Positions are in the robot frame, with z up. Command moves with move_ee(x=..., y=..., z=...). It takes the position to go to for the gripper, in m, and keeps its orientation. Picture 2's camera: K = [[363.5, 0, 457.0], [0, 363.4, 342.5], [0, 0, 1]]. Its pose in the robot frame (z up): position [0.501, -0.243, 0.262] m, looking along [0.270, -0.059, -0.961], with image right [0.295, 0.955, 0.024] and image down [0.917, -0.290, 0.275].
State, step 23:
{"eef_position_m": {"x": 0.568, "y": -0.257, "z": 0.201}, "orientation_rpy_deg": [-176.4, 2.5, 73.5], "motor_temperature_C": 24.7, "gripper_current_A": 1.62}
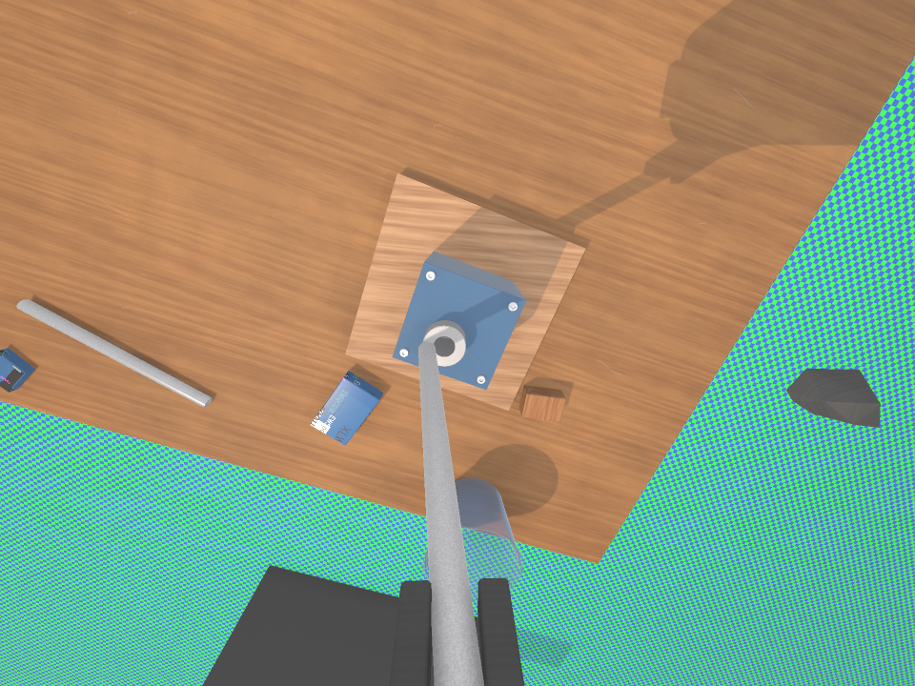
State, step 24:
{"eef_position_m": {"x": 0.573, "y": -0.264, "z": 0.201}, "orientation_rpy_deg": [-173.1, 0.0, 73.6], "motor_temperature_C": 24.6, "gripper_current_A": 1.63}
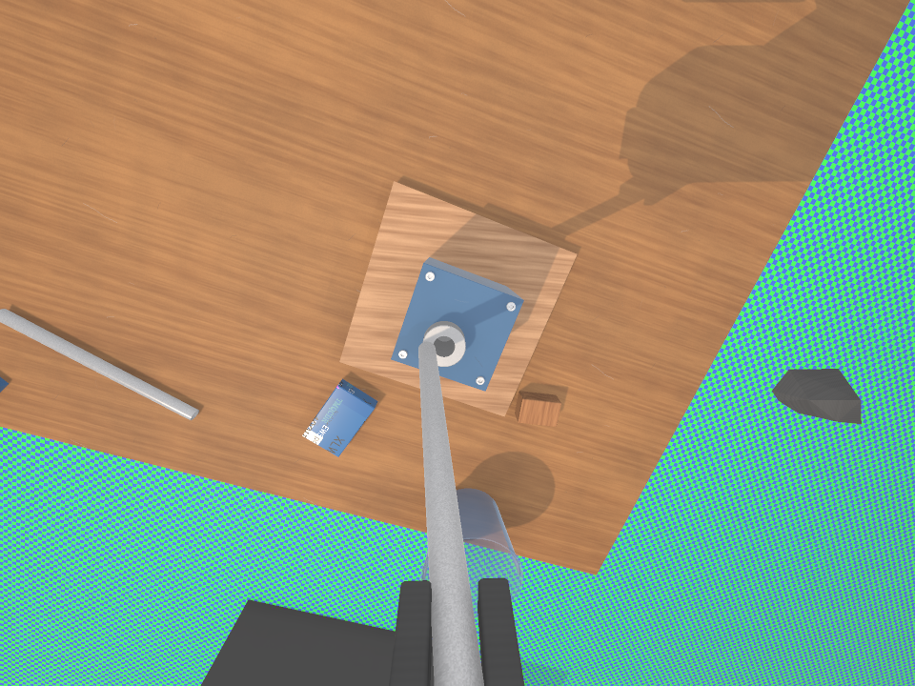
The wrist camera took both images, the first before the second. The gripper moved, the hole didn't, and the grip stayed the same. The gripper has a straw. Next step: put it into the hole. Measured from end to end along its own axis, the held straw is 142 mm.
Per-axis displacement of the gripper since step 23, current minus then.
{"x": 0.005, "y": -0.007, "z": 0.000}
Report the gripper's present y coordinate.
-0.264 m
